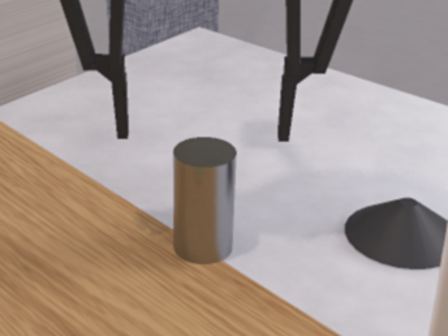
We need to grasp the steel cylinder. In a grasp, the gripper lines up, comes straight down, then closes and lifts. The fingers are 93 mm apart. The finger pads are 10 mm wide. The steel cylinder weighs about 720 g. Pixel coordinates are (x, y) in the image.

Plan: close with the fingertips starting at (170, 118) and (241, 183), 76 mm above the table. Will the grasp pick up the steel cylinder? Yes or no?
No
